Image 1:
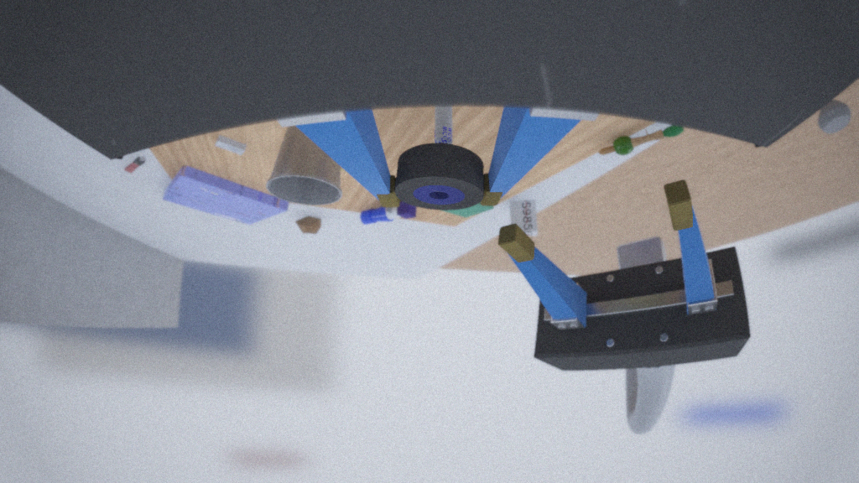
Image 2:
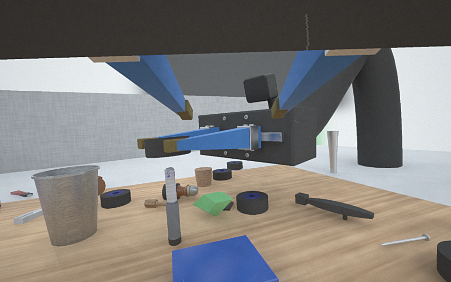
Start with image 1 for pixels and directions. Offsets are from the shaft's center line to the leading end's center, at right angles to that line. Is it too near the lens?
Yes
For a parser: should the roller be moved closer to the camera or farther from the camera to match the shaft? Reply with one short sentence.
It should be moved farther from the camera.
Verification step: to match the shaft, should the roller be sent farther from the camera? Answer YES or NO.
YES
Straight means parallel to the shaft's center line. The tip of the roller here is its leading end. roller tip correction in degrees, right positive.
-3
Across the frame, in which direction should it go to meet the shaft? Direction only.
right
